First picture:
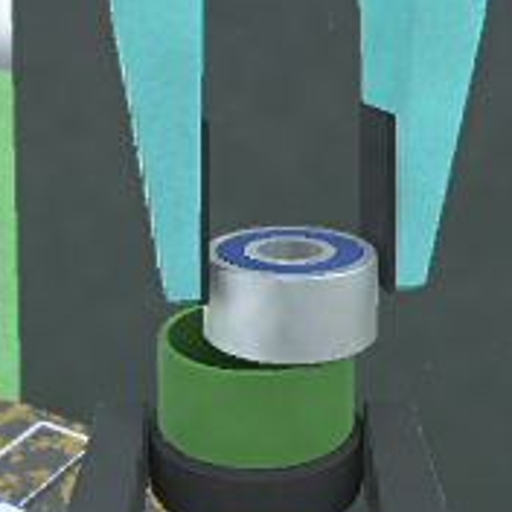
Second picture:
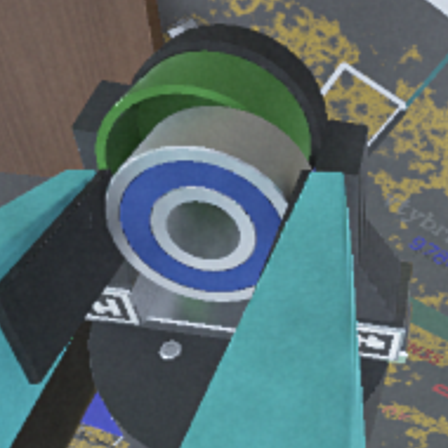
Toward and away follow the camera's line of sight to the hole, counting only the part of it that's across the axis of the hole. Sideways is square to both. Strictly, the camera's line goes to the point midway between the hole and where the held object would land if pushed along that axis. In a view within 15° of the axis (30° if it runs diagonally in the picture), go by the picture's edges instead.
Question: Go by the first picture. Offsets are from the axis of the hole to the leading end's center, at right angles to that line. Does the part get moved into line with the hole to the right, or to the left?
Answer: left
